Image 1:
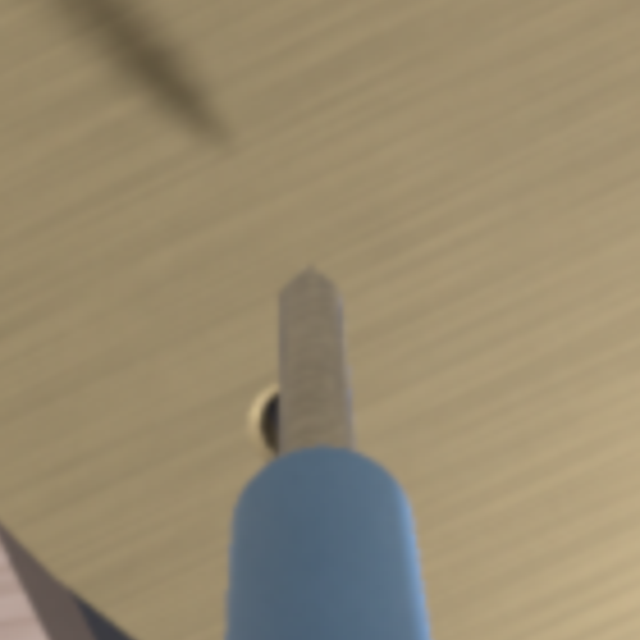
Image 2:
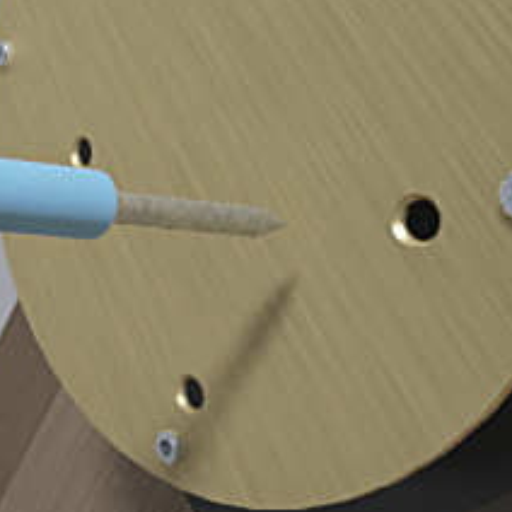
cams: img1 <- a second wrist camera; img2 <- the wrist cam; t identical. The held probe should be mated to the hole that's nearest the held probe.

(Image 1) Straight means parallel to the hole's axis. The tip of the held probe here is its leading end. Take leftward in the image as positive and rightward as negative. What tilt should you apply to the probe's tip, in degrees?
-5°

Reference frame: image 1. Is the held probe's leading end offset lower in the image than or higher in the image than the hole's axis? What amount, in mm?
Higher, 14.4 mm

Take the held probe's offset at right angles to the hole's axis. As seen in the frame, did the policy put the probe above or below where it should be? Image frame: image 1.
Above

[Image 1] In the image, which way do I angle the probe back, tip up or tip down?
Tip down

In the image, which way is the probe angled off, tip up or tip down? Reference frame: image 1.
Tip up
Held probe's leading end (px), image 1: (308, 268)
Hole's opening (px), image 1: (295, 426)
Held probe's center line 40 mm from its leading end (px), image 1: (323, 551)
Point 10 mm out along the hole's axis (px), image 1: (284, 466)
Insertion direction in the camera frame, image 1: [0.04, -0.05, 1.00]
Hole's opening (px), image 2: (415, 220)
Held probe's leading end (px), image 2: (285, 225)
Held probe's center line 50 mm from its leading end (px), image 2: (20, 197)
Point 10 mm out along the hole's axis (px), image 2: (357, 223)
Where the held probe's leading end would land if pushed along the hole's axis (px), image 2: (330, 223)
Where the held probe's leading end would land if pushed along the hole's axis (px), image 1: (316, 247)

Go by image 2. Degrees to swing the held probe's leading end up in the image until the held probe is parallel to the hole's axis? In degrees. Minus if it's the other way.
6
